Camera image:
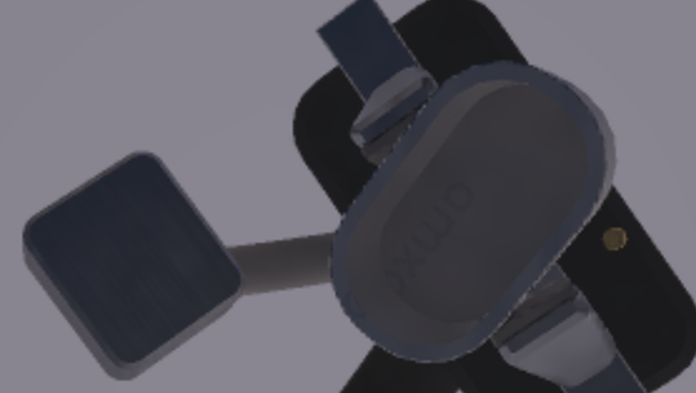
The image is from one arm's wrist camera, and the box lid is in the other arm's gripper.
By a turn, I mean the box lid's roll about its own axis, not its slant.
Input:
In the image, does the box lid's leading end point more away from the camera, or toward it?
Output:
toward

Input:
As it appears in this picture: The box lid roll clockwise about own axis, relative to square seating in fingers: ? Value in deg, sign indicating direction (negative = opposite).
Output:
-17

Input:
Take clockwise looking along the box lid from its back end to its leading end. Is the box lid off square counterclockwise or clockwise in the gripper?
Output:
clockwise

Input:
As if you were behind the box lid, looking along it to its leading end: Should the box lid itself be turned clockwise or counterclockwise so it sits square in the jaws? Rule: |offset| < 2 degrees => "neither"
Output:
counterclockwise
